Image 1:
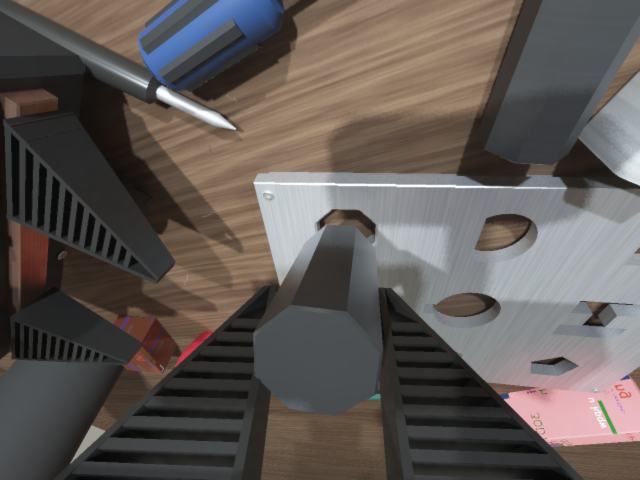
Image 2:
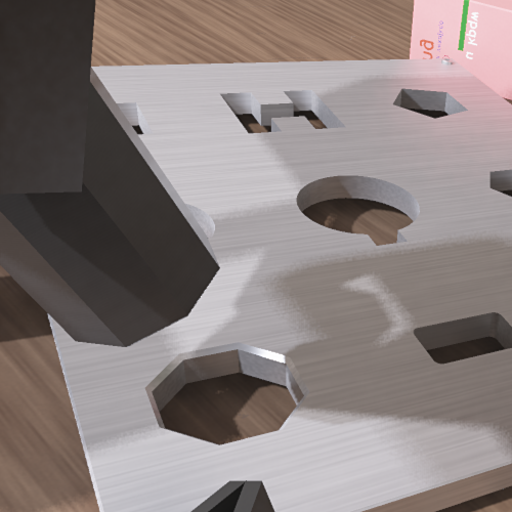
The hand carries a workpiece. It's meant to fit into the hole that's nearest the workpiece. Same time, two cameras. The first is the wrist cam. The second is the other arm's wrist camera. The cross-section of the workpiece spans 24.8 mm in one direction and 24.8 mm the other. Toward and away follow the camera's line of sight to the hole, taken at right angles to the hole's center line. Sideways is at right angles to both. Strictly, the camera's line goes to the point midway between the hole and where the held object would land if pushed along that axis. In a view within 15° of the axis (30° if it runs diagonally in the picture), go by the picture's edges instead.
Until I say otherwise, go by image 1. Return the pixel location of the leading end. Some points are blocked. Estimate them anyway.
(339,258)
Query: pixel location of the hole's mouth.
(346,234)
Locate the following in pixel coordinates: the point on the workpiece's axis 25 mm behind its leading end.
(331,291)
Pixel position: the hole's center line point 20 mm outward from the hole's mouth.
(342,267)
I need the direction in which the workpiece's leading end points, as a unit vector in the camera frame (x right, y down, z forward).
[0.14, -0.32, 0.94]
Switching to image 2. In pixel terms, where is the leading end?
(145,288)
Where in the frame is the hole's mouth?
(229,390)
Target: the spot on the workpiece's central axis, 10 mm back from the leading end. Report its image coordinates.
(109,244)
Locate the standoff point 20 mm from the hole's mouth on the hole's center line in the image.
(222,304)
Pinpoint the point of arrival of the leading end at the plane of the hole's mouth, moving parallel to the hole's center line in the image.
(162,406)
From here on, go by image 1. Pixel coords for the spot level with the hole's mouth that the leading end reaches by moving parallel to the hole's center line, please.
(344,212)
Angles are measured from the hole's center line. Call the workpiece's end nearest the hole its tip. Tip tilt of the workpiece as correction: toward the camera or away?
As correction, the tip should be tilted 25.0° toward the camera.
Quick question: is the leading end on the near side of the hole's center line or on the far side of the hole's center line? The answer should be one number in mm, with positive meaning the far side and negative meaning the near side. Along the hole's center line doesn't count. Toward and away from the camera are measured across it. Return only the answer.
-12
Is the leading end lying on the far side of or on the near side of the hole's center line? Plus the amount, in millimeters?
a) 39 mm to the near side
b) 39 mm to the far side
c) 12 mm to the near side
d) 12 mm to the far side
c
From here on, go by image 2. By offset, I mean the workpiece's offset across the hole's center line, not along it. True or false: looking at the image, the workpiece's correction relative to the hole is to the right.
True
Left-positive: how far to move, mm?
-12 mm
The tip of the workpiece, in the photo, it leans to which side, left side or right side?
right
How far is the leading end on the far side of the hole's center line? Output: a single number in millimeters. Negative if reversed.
-3
